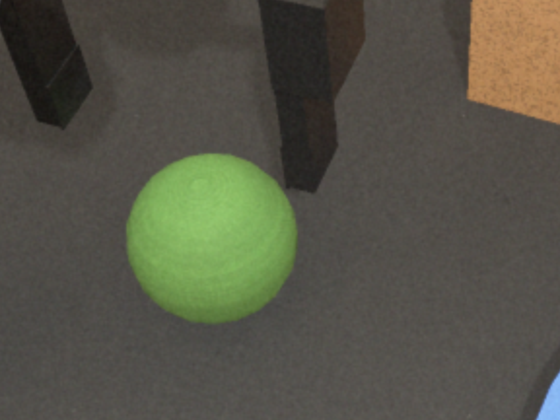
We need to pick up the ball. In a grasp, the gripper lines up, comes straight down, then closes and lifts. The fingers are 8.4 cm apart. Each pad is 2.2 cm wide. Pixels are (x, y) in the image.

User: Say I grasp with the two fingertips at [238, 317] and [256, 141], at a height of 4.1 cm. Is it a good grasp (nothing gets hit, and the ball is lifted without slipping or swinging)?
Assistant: Yes
